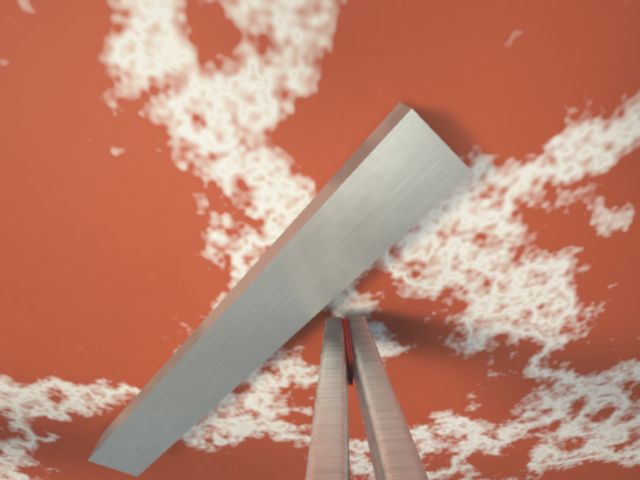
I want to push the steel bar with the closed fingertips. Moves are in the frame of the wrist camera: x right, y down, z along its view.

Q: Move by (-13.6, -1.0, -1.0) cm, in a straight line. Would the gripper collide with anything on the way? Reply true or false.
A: true
